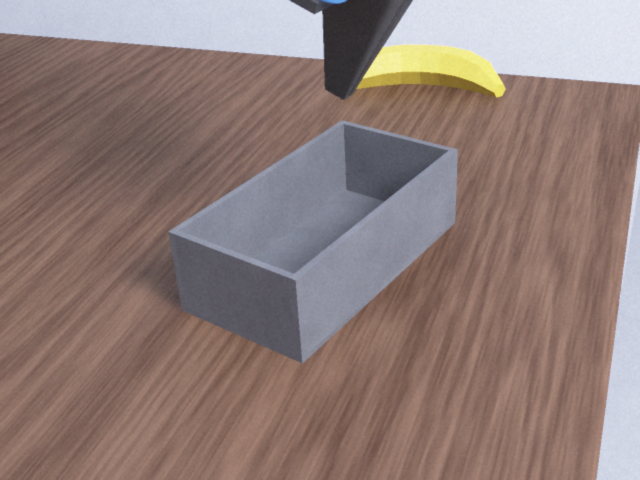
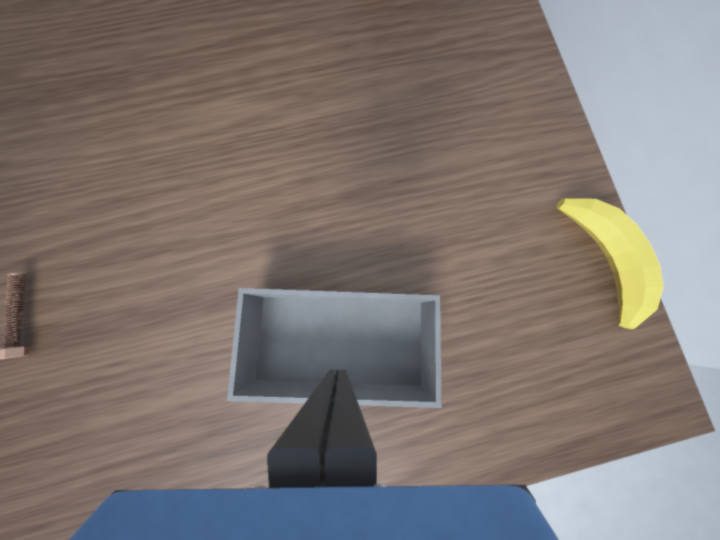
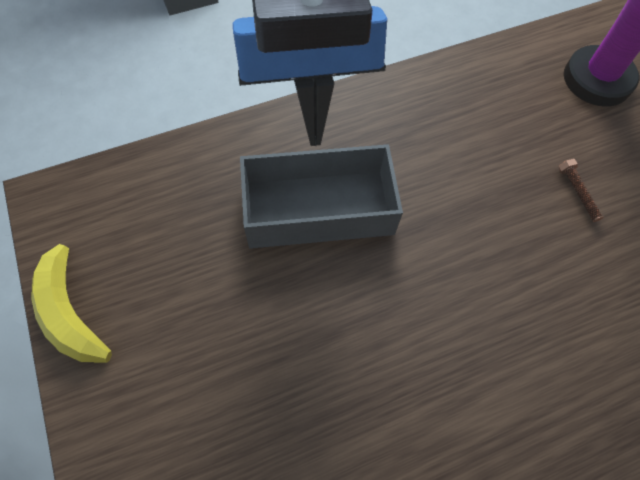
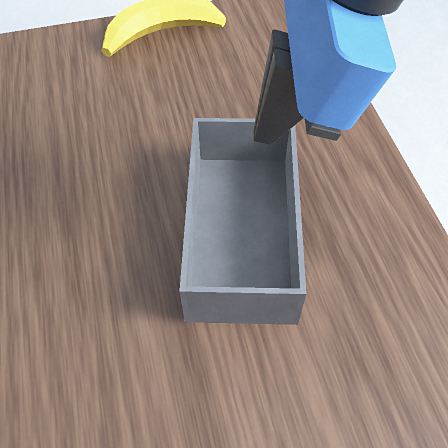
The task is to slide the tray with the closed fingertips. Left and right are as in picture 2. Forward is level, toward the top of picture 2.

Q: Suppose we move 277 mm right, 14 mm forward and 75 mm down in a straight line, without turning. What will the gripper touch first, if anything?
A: Nothing
